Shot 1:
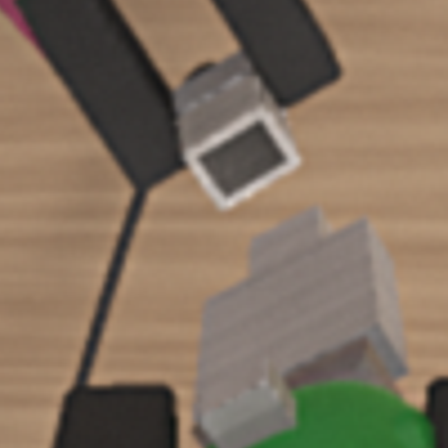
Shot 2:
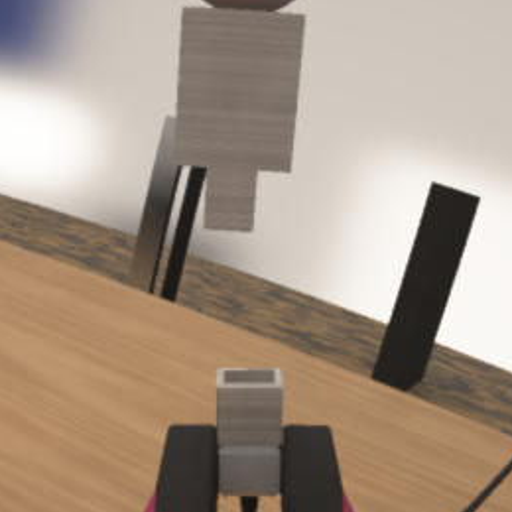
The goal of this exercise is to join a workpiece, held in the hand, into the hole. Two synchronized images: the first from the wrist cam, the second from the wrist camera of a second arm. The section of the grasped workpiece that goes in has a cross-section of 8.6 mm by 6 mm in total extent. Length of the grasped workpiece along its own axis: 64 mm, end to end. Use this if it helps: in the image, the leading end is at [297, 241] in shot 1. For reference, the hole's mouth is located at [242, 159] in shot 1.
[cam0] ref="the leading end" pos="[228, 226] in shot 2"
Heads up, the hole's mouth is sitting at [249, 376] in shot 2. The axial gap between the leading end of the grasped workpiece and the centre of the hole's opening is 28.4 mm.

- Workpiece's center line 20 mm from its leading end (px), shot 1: [298, 315]
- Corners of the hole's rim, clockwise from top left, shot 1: [195, 157], [261, 118], [289, 161], [224, 200]
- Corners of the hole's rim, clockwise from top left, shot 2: [224, 369], [274, 369], [276, 383], [223, 383]
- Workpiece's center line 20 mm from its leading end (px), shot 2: [236, 114]
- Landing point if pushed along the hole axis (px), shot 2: [229, 376]
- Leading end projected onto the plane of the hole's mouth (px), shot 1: [268, 143]

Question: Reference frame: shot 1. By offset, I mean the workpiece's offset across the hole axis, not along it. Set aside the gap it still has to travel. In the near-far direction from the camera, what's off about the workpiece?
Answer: It's too near the camera.

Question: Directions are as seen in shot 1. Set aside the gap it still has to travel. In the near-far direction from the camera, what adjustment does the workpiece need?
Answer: Move it farther from the camera.

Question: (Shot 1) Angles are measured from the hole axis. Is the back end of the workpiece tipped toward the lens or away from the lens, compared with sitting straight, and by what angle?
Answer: Toward the lens, 6°

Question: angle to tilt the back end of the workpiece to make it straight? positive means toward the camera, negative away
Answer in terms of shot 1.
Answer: -6°

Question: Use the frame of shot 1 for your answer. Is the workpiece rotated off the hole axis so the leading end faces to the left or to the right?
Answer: Right

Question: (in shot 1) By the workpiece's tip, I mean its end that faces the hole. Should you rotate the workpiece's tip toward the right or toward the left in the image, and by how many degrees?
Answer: Toward the left, 6°
